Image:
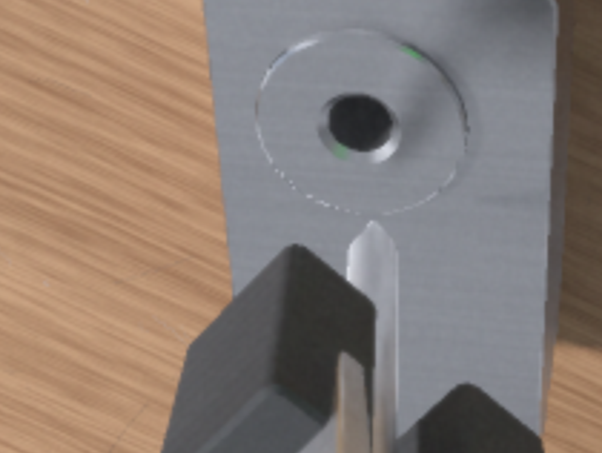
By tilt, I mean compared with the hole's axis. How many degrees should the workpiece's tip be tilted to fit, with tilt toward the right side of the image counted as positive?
6°
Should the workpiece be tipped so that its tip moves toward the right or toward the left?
Its tip should move toward the right.
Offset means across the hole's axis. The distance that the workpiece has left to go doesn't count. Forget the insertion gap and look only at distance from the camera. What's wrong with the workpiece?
Too far from the camera.
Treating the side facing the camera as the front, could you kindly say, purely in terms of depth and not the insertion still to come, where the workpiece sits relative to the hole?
Behind it
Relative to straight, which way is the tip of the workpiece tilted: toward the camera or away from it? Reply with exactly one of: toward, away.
away
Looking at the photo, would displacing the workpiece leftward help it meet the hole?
Yes
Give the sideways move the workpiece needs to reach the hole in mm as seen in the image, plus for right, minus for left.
-4.7 mm
